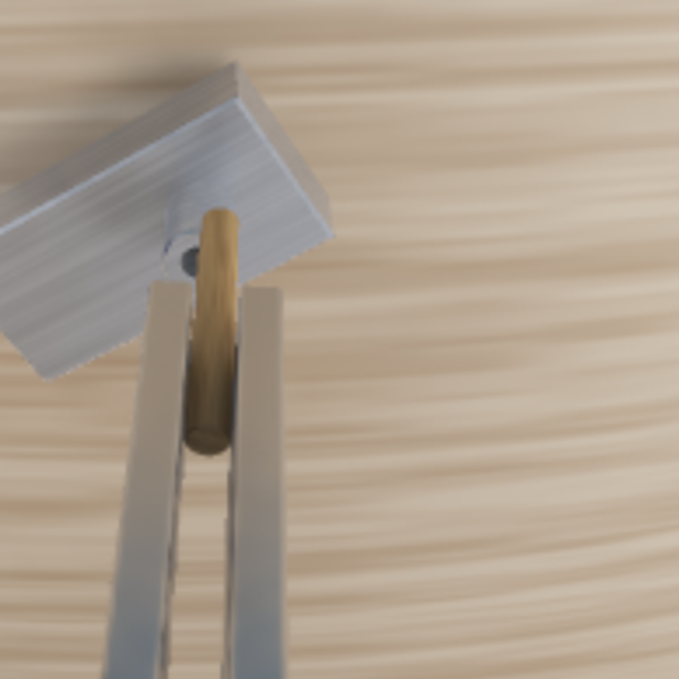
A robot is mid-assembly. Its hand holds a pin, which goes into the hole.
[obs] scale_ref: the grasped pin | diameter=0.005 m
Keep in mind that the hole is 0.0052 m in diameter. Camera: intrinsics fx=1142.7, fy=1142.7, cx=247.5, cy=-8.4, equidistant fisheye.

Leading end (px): (220, 221)
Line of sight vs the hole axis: 33°
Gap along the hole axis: 0.4 mm
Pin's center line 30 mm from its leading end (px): (211, 380)

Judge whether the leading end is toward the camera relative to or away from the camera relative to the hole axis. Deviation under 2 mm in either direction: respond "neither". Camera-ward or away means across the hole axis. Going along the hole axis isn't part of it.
Toward
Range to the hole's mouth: 15.4 cm
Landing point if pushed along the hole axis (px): (220, 220)
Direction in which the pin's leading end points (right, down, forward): [0.01, -0.42, 0.91]
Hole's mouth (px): (199, 262)
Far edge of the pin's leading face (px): (220, 236)
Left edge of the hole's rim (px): (180, 262)

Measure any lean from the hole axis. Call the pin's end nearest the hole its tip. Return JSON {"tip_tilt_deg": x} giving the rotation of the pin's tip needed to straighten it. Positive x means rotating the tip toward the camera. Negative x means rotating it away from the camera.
{"tip_tilt_deg": -5}

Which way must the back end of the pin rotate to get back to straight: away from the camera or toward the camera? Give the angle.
Toward the camera, 5°
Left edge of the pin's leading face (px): (201, 221)
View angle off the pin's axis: 36°
